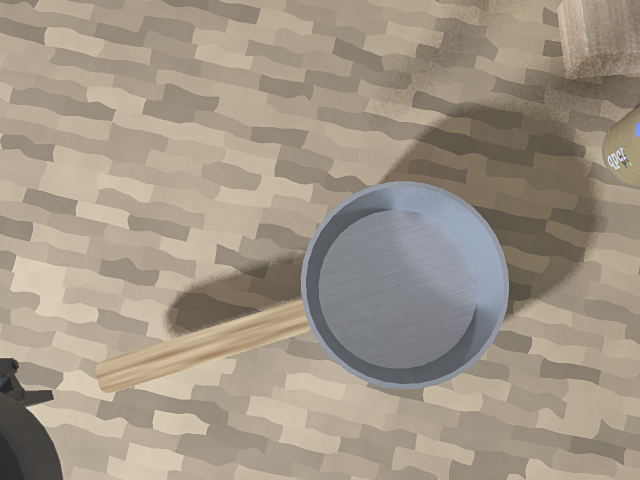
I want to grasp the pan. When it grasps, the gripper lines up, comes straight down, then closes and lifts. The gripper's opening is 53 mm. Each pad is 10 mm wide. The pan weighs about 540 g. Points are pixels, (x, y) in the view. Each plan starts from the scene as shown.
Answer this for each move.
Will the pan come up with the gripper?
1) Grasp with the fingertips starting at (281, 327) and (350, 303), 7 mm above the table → No.
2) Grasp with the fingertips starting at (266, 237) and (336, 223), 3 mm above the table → No.
